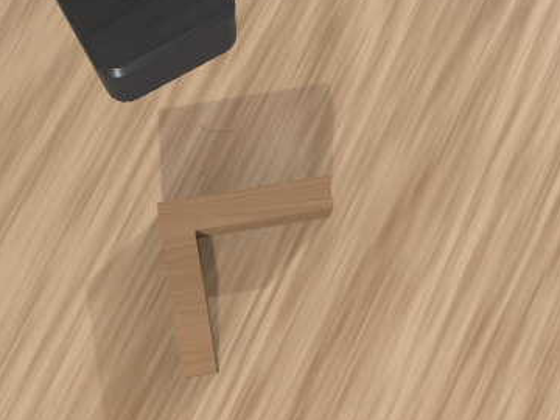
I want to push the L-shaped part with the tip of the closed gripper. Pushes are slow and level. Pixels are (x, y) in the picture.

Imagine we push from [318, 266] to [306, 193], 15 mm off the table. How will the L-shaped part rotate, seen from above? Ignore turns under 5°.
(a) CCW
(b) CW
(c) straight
a
